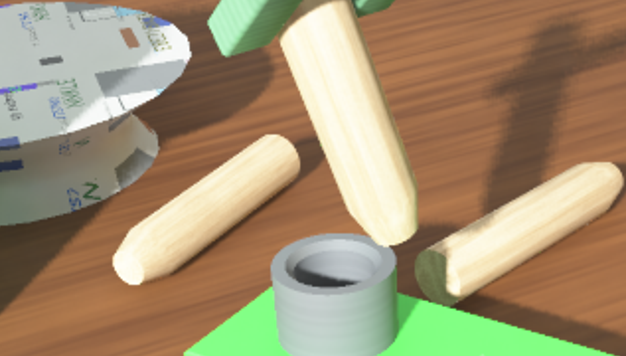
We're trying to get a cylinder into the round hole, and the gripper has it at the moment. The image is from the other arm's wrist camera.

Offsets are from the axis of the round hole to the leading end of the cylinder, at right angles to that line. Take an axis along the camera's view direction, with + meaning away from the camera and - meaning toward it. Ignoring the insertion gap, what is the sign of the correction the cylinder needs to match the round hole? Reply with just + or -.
+
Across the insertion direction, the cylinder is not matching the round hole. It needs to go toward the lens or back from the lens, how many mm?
Back from the lens, 3.4 mm.
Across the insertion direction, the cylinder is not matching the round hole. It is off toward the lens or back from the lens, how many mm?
Toward the lens, 3.4 mm.
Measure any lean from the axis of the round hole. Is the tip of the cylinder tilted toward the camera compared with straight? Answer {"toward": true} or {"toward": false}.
{"toward": false}
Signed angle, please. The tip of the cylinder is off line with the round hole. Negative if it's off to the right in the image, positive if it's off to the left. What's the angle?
-17°
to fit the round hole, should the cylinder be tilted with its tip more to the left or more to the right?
left
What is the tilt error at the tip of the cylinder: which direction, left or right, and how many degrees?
Right, 17°
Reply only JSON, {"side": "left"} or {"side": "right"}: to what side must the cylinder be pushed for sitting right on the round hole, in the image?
{"side": "left"}
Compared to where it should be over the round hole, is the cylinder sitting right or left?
right
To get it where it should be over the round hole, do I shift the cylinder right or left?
left
